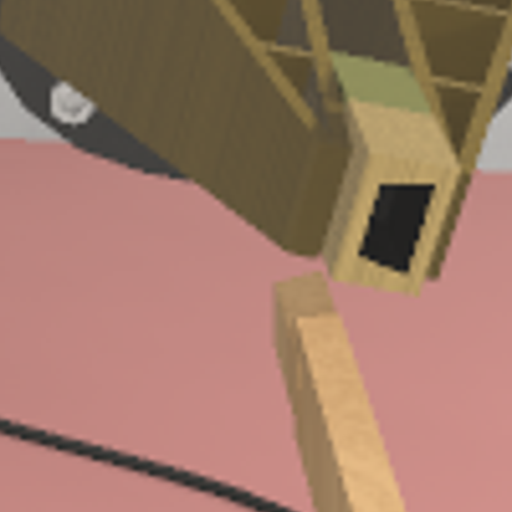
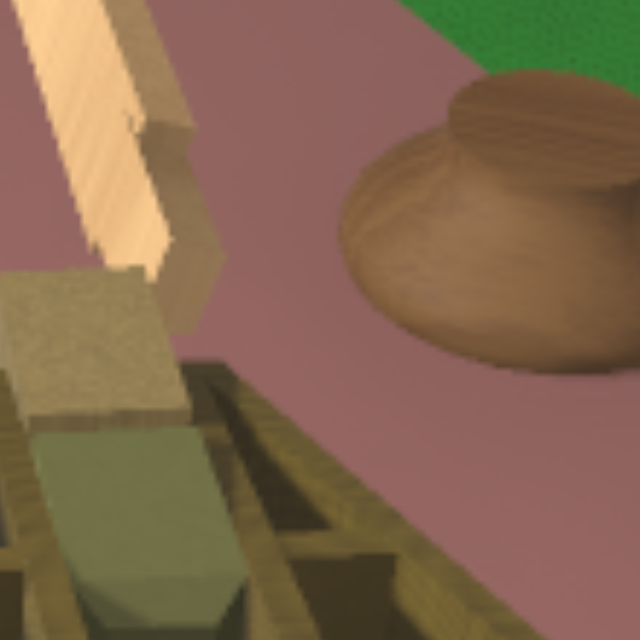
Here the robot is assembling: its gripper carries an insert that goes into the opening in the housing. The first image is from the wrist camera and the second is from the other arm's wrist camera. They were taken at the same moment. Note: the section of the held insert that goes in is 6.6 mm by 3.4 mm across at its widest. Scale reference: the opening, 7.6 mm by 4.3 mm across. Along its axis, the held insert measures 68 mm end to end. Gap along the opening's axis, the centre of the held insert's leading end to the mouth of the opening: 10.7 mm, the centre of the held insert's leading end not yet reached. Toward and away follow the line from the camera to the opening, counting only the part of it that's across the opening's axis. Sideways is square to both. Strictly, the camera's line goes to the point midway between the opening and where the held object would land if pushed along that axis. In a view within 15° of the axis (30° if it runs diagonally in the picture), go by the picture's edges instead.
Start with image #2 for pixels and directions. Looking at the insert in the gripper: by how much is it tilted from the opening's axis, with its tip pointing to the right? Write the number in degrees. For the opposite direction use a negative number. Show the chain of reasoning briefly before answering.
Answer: Tip at x=179, y=293
30 mm back along its center line: x=85, y=28
If it were straight, that would be at x=85, y=28
The difference has a component of 0.0 px to the left
At about 16.23 px/mm, that's 0.0 / 16.23 = 0.0 mm
Its tail end leans asin(0.0 / 30) = 0° that way
Final answer: 0
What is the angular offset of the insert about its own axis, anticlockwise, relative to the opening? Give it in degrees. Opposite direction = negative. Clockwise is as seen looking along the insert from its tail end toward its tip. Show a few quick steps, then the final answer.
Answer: Across its tip, its midline runs from x=149, y=287 to x=210, y=298
Matched to the opening, that would run from x=147, y=294 to x=212, y=291
So it's rolled about 15° anticlockwise
Final answer: 15
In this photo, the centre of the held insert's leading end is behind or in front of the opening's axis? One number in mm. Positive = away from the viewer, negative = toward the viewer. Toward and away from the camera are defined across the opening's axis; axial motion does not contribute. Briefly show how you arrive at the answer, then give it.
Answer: Image #2: tip at x=179, y=293, opening at x=62, y=359
Image #1: tip at x=297, y=311, opening at x=395, y=225
Let g be the gap along the axis, d the offset away from image #2's camera, and s the offset to the right in image #2
s ≈ 6.6 mm
In image #2 it looks 1.8 mm out along the axis: 0.6 g - 0.8 d + 0.04 s = 1.8
In image #1 it looks 2.8 mm out along the axis: 0.43 g + 0.51 d - 0.74 s = 2.8
Solving: g = 10.7 mm, d = 6.1 mm
Final answer: 6.1
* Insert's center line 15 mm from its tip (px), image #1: x=326, y=407
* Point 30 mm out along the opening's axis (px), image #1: x=469, y=408
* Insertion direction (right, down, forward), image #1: [-0.04, -0.58, 0.81]
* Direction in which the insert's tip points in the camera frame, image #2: [0.04, 0.57, -0.82]
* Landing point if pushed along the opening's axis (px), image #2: x=222, y=413
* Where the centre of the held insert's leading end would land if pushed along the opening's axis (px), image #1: x=279, y=251
